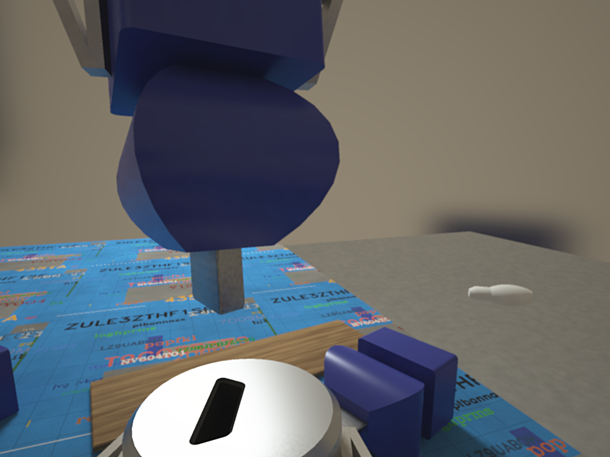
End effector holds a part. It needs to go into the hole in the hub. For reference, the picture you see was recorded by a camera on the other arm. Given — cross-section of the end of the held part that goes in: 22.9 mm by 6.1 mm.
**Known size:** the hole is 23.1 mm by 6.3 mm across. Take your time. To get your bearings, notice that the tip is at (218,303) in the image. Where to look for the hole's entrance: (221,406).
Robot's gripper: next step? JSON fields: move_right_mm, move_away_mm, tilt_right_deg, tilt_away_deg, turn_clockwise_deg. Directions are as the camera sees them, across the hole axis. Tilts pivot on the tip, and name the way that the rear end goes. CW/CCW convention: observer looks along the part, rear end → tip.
{"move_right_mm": 0.0, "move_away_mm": -0.1, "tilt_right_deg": 1, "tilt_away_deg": -8, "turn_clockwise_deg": 30}
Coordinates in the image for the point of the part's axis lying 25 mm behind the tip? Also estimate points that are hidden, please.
(211,187)
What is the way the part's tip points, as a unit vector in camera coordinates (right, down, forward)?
[0.06, 1.00, 0.03]
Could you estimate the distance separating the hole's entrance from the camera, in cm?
9.5 cm
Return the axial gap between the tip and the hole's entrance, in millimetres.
24.2
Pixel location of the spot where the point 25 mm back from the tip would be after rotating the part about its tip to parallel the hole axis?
(214,186)
